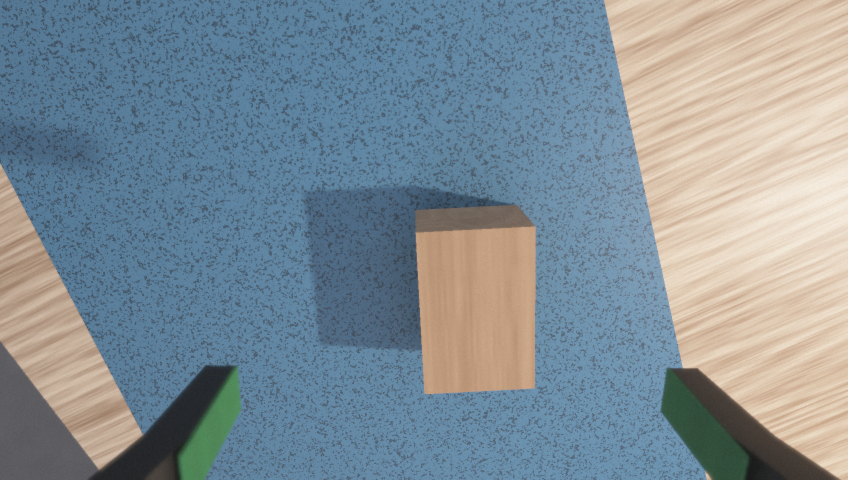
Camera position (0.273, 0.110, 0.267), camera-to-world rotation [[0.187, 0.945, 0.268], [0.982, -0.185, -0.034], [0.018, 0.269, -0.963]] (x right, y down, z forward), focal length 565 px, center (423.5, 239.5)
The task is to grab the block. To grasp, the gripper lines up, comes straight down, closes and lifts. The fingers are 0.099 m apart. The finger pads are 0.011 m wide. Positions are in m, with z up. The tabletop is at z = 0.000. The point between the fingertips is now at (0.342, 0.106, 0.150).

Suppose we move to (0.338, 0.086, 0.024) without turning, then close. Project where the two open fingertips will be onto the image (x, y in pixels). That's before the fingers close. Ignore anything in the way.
(277, 240) and (498, 242)

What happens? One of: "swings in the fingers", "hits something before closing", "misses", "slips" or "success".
hits something before closing

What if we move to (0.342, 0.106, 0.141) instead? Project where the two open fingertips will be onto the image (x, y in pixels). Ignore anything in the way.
(249, 370) and (649, 372)

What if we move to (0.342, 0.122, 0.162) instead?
(297, 404) and (762, 406)

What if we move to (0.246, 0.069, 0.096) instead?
(72, 7) and (427, 14)

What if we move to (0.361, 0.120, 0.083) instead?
(350, 327) and (628, 329)

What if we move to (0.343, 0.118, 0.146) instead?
(294, 373) and (706, 375)

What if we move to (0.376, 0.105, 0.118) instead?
(301, 432) and (626, 433)

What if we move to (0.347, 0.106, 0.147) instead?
(248, 401) and (660, 403)
